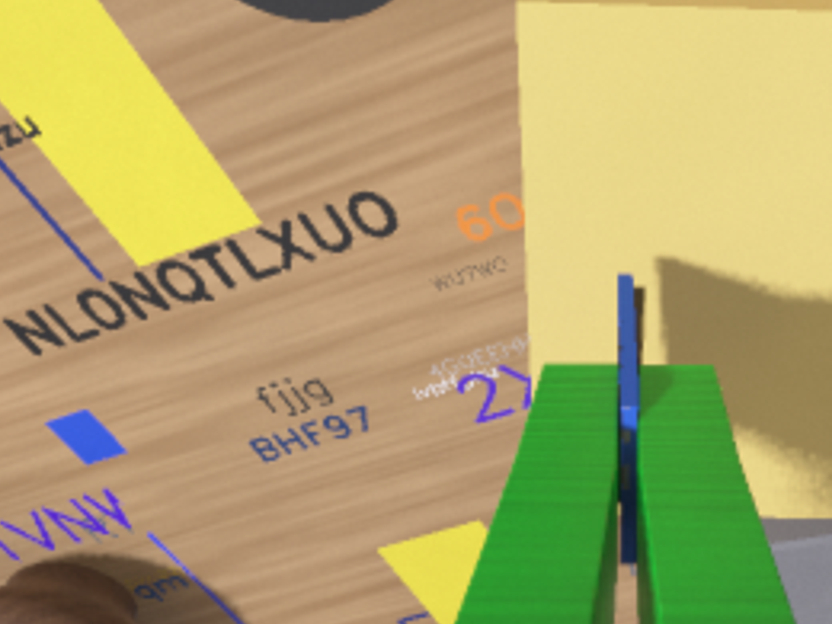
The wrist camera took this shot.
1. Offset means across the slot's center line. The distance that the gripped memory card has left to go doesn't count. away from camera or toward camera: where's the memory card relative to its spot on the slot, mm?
toward camera, 9.4 mm

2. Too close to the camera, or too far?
Too close.

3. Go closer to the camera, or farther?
Farther.

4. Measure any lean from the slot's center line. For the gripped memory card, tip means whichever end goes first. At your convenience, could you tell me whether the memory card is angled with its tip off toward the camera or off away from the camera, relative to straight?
Away

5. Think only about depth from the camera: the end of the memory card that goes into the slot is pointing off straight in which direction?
Away from the camera

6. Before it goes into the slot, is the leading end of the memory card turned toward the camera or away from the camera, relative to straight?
away

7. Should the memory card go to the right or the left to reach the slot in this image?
The right

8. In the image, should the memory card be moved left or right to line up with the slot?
Right
